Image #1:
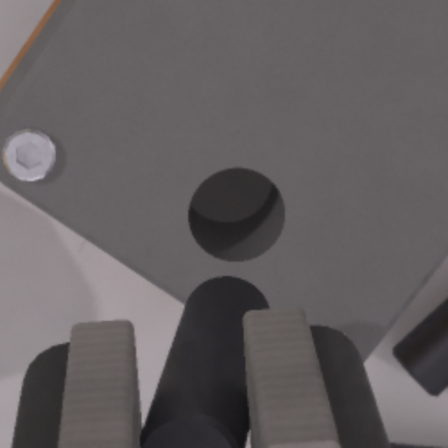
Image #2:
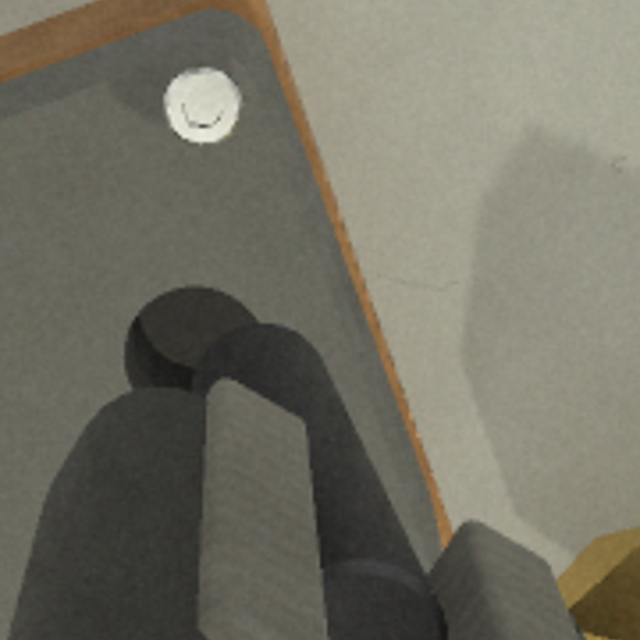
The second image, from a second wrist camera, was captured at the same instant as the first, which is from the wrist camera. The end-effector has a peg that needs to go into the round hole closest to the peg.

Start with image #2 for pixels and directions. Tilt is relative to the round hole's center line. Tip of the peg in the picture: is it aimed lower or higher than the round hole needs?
higher
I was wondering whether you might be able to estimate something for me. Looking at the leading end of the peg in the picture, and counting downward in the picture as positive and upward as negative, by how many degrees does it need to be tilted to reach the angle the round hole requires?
+4°
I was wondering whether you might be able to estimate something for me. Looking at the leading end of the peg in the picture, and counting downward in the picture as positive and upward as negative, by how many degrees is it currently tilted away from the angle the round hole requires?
-4°
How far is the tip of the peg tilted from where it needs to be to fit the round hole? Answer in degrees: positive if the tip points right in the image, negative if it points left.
-8°
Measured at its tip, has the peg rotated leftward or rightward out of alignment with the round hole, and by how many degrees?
Leftward, 8°
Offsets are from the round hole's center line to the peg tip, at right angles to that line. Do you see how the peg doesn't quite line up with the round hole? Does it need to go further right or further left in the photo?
It needs to go further left.
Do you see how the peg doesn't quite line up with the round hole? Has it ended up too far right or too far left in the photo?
It's ended up too far right.
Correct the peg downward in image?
Yes
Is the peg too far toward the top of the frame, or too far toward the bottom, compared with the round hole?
Too far toward the top
